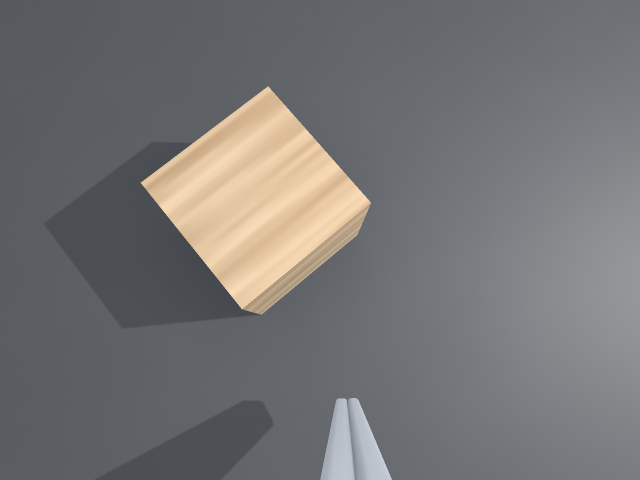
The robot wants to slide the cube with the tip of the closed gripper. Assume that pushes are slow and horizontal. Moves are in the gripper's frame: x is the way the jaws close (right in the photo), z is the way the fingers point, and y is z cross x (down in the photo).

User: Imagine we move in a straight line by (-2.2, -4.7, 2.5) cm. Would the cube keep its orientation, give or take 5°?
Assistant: Yes

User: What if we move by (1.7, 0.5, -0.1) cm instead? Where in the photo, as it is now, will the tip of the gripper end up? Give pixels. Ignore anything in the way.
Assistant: (395, 424)

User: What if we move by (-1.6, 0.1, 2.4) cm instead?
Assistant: (302, 373)

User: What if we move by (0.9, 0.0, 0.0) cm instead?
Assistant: (372, 410)

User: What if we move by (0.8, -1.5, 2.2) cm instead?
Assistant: (366, 339)
